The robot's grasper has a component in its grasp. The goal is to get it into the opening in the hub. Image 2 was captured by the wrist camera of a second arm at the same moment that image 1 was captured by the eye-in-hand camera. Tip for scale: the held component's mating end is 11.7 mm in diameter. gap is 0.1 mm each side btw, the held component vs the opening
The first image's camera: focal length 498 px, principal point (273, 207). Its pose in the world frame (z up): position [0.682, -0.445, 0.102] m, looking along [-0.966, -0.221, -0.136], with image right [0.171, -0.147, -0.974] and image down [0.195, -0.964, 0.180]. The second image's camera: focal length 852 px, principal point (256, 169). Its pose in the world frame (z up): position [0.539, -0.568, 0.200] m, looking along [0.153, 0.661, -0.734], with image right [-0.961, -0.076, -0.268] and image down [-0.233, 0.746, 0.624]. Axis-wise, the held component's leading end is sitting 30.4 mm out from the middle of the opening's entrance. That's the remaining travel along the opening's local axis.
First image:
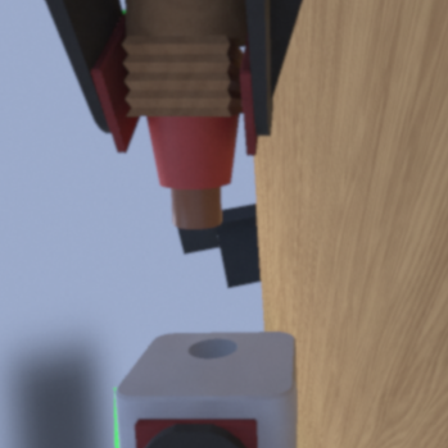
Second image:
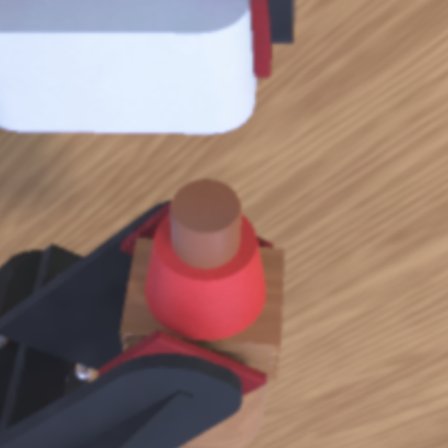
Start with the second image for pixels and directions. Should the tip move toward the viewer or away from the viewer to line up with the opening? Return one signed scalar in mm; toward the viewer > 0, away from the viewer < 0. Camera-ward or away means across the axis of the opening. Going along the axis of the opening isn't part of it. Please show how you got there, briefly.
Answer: The second image: tip at (206, 205), opening at (180, 48)
The first image: tip at (197, 223), opening at (212, 348)
Let g be the gap along the axis, d the offset away from the second image's camera, and s the offset to the right in the second image
s ≈ 0.8 mm
In the second image it looks 25.3 mm out along the axis: 0.78 g - 0.63 d = 25.3
In the first image it looks -2.1 mm across the axis (right is positive): 0.92 d + 0.38 s = -2.1
Solving: g = 30.3 mm, d = -2.6 mm
Answer: -2.6
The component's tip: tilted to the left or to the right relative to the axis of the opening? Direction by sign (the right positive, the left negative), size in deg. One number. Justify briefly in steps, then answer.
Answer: Tip at (206, 205)
30 mm back along its center line: (205, 302)
If it were straight, that would be at (219, 309)
The difference has a component of 12.4 px to the left
At about 5.32 px/mm, that's 12.4 / 5.32 = 2.3 mm
Its back end leans asin(2.3 / 30) = 4° that way, so its tip points to the right
Answer: +4
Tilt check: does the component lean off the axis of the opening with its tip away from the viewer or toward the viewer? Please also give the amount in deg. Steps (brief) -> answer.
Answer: Tip at (206, 205)
30 mm back along its center line: (205, 302)
If it were straight, that would be at (219, 309)
The difference has a component of 7.4 px away from the viewer
At about 4.47 px/mm, that's 7.4 / 4.47 = 1.7 mm
Its back end leans asin(1.7 / 30) = 3° that way, so its tip points toward the viewer
Answer: 3° toward
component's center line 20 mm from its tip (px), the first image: (194, 138)
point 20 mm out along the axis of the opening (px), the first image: (208, 267)
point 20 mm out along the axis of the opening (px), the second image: (193, 149)
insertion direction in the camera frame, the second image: [-0.04, -0.68, -0.74]
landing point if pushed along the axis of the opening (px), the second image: (188, 60)
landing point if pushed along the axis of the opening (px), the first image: (204, 346)
